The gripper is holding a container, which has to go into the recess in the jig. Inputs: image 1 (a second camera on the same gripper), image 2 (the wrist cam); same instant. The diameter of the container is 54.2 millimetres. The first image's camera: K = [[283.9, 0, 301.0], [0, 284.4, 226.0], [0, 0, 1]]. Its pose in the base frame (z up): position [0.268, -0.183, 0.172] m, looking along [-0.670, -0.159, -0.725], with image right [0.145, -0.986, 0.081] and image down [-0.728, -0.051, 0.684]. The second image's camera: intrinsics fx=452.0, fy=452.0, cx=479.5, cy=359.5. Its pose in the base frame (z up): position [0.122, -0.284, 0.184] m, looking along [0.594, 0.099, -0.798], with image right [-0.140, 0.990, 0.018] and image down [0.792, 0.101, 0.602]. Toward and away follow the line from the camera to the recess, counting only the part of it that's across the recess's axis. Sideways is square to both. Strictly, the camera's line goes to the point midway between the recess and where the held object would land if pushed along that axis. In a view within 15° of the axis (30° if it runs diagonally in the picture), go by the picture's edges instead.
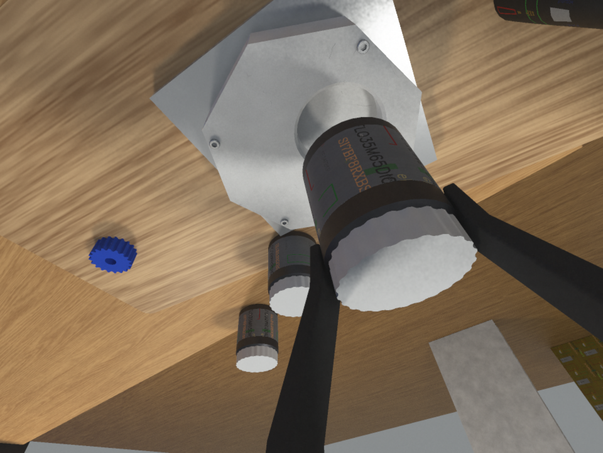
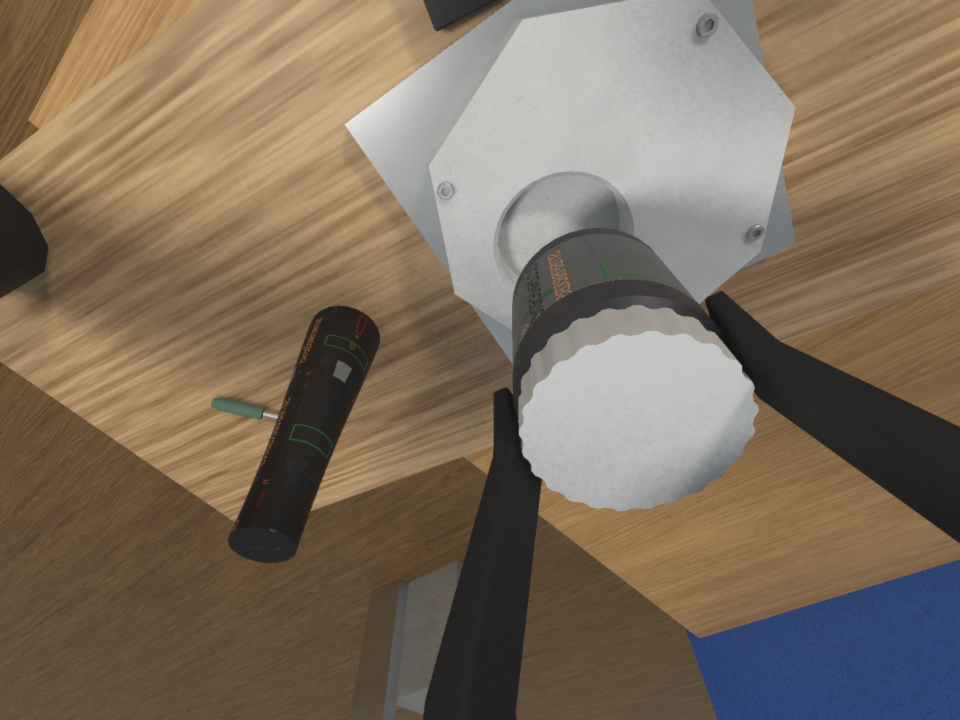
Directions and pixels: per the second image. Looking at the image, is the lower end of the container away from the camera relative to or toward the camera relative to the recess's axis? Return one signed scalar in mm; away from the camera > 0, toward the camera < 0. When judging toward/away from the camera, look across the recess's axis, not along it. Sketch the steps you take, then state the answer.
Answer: The second image: leading end at (588, 302), recess at (563, 244)
The first image: leading end at (352, 163), recess at (340, 131)
Let g be the gap along the axis, d the offset away from the second image's camera, and s the offset to the right in the second image
s ≈ 0.4 mm
In the second image it looks 22.3 mm out along the axis: 0.43 g + 0.9 d = 22.3
In the first image it looks 17.4 mm out along the axis: 0.46 g - 0.89 d + 0.01 s = 17.4
Solving: g = 44.6 mm, d = 3.5 mm
Answer: 3.5

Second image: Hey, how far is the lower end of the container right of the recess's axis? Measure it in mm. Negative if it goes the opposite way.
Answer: 0.4

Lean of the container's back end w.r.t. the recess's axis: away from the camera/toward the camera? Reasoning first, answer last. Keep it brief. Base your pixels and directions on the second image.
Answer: If it were straight, the container would be seen about 33° from end-on
It's seen about 26° from end-on
Its back end leans 33 - 26 = 7° toward the camera, so its leading end points away from the camera
Answer: Toward

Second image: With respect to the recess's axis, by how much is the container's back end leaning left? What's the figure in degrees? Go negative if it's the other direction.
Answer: 1
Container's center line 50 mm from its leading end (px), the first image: (385, 236)
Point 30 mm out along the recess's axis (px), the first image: (349, 155)
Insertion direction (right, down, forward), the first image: [-0.08, -0.68, 0.73]
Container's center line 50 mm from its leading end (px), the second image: (616, 381)
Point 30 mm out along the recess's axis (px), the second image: (576, 276)
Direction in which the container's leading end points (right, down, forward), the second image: [0.06, -0.52, 0.85]
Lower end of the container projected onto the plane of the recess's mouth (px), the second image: (566, 251)
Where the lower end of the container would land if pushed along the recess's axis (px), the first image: (337, 127)

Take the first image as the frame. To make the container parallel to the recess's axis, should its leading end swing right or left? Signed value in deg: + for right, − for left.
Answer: 1
